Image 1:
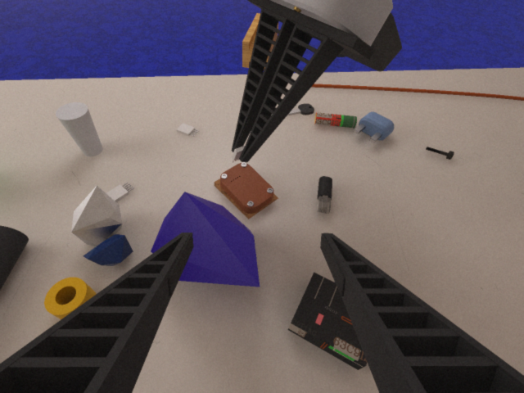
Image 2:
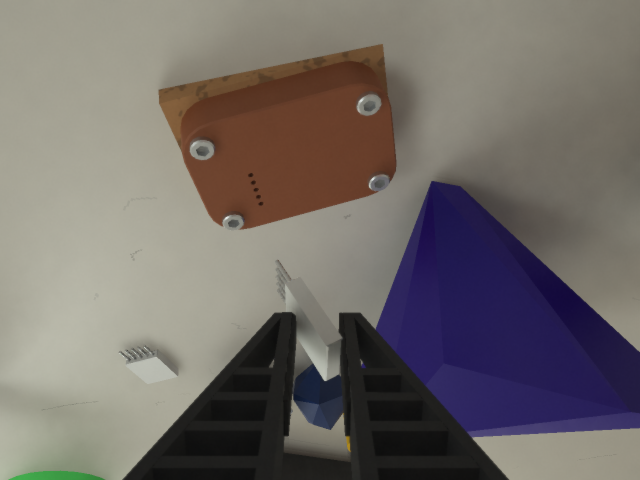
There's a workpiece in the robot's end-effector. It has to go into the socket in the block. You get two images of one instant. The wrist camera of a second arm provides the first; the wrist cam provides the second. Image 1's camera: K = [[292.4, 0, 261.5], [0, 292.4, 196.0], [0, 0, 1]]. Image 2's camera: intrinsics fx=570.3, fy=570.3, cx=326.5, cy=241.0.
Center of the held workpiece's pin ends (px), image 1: [238, 160]
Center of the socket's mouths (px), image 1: [235, 178]
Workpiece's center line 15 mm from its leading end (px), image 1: [241, 153]
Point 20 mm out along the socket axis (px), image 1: [236, 165]
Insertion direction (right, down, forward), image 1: [-0.12, 0.55, 0.82]
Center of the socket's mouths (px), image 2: [256, 190]
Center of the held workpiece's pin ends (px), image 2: [277, 276]
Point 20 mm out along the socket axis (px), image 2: [267, 247]
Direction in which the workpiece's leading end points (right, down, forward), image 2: [-0.50, -0.66, 0.56]
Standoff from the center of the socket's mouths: 29.1 mm
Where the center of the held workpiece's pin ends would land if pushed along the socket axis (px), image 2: [260, 188]
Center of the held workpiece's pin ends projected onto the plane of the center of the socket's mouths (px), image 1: [236, 179]
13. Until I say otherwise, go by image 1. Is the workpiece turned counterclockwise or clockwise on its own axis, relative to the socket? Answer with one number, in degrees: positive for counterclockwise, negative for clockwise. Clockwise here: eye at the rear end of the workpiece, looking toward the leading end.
-11
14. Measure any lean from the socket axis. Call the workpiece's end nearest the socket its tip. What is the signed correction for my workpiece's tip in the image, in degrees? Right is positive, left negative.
8°
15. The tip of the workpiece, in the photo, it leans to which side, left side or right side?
left
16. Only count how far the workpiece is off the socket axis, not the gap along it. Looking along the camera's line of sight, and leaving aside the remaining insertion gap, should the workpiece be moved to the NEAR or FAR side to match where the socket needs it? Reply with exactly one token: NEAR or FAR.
FAR
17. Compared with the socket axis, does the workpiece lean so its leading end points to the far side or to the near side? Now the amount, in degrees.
17° to the far side
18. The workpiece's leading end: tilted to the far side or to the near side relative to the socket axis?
Far side
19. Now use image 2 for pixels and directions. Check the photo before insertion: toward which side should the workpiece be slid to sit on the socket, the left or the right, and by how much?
The left, 1.0 mm
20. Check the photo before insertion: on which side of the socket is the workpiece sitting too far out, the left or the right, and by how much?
The right, 1.0 mm
